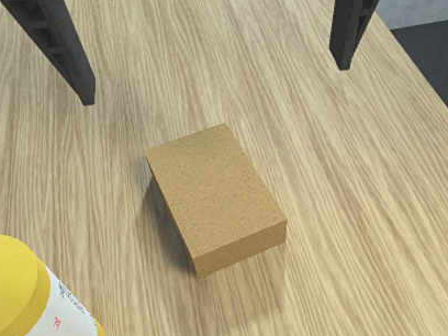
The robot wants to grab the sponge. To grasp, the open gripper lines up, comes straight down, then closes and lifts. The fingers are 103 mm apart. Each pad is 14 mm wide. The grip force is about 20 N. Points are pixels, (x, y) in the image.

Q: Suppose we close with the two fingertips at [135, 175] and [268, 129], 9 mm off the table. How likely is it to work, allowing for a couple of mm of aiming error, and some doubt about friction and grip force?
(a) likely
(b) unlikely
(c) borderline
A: a
